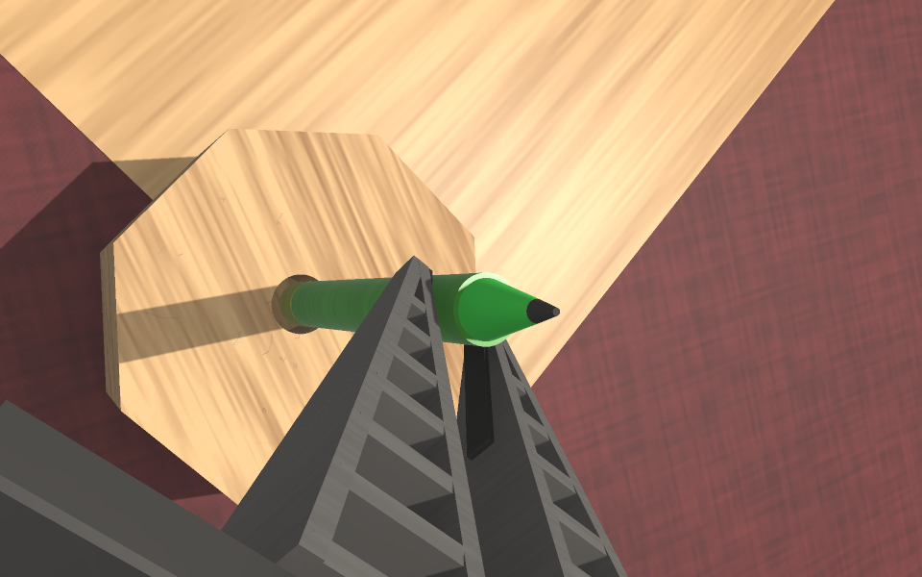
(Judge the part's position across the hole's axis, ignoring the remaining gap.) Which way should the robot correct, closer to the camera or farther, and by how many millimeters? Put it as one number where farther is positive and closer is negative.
+1.0 mm

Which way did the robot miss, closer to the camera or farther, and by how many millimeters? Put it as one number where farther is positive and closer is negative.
-1.0 mm

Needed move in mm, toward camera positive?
-1.0 mm
